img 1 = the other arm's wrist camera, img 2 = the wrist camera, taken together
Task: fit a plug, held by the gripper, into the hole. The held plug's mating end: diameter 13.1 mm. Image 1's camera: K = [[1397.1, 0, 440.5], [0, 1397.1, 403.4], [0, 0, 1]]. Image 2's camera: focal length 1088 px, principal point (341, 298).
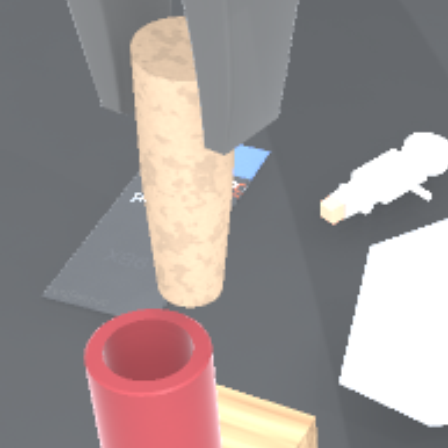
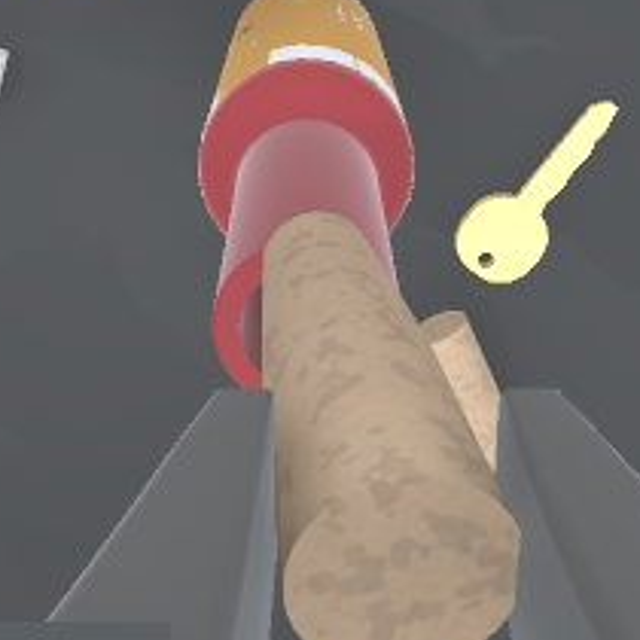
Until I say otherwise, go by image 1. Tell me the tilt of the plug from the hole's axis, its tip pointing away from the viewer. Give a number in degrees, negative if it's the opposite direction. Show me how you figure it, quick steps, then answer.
If it were straight, the plug would be seen about 49° from end-on
It's seen about 44° from end-on
Its back end leans 49 - 44 = 5° toward the viewer, so its tip points away from the viewer
=> +5
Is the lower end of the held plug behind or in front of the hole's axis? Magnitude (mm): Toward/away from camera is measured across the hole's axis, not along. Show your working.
Image 1: tip at (190, 283), hole at (148, 349)
Image 2: tip at (317, 262), hole at (308, 329)
Let g be the gap along the axis, d the offset away from image 1's camera, and s the offset to the right in image 1
s ≈ 7.7 mm
In image 1 it looks 9.3 mm out along the axis: 0.73 g + 0.69 d - 0.02 s = 9.3
In image 2 it looks -6.1 mm out along the axis: 0.43 g - 0.64 d - 0.63 s = -6.1
Solving: g = 6.8 mm, d = 6.5 mm
=> Behind, 6.5 mm
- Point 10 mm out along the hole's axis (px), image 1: (141, 301)
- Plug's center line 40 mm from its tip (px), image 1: (184, 74)
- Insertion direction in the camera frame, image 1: [-0.05, 0.69, 0.72]
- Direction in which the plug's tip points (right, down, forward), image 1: [-0.12, 0.63, 0.76]
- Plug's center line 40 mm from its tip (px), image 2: (393, 532)
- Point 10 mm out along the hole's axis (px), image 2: (308, 376)
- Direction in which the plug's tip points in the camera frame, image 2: [-0.13, -0.43, 0.89]
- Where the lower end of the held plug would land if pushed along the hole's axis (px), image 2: (316, 236)
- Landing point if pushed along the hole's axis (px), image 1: (193, 315)
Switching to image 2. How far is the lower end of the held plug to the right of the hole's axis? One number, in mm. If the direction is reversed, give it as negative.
+1.0
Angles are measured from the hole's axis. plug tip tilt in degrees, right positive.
-6
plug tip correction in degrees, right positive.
6
